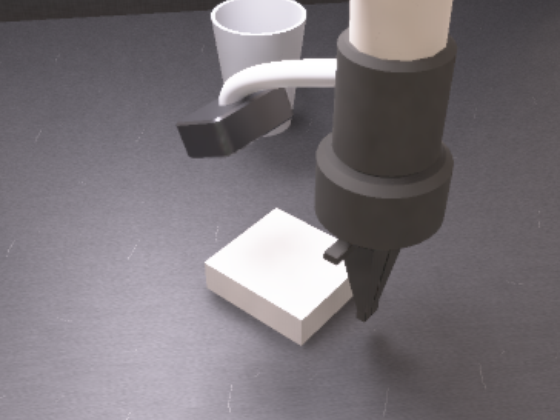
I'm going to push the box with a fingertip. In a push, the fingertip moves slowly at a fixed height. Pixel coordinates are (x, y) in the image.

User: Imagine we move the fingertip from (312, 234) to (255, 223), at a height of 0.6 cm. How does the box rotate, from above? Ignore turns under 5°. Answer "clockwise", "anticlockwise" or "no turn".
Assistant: anticlockwise
